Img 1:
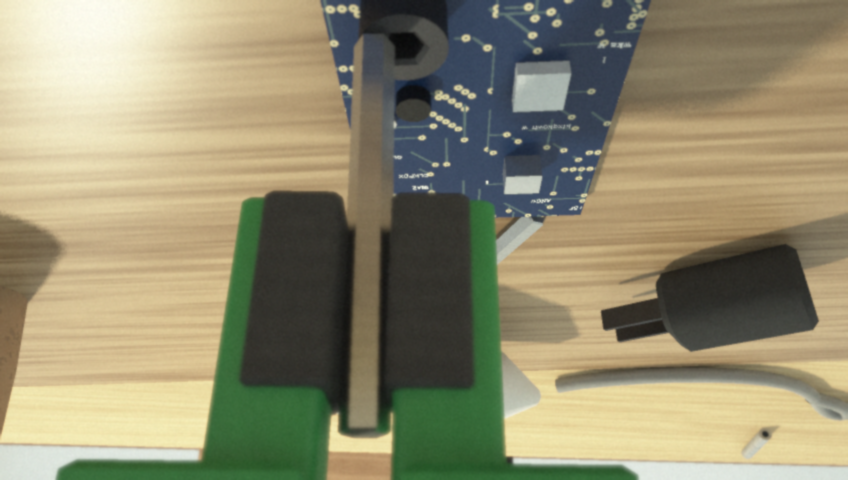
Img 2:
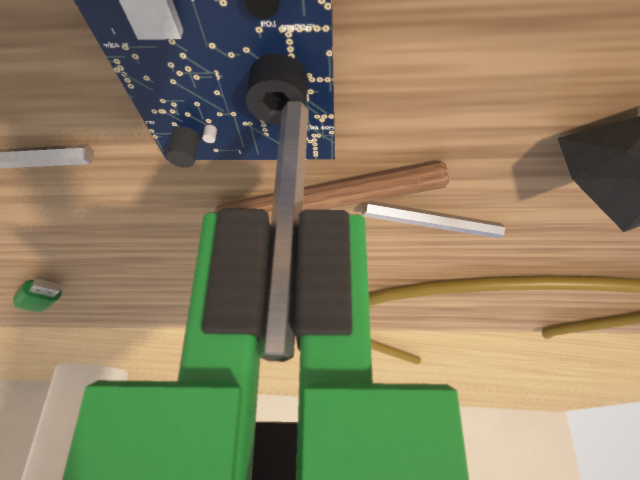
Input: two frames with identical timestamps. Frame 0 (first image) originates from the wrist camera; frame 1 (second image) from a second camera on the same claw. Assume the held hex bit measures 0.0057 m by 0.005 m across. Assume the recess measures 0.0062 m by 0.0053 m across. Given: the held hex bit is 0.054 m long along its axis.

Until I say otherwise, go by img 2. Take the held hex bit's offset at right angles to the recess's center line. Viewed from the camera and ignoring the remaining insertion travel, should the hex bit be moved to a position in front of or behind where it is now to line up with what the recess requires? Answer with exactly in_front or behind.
in_front

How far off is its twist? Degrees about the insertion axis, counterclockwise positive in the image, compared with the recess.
-3

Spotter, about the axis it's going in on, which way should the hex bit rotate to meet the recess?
Counterclockwise

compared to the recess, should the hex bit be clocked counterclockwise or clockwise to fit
counterclockwise

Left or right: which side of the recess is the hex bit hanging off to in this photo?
right

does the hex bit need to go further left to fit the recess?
yes

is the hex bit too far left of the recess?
no

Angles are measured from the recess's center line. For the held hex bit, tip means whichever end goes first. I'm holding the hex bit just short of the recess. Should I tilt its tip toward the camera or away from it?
Toward the camera.

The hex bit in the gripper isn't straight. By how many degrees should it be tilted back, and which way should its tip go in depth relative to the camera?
2°, tip toward the camera
